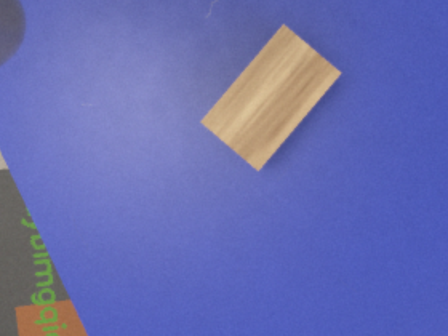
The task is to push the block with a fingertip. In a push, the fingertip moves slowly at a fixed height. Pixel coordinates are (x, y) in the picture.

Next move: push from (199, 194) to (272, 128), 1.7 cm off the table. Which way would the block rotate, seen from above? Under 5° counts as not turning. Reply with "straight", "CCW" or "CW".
CCW
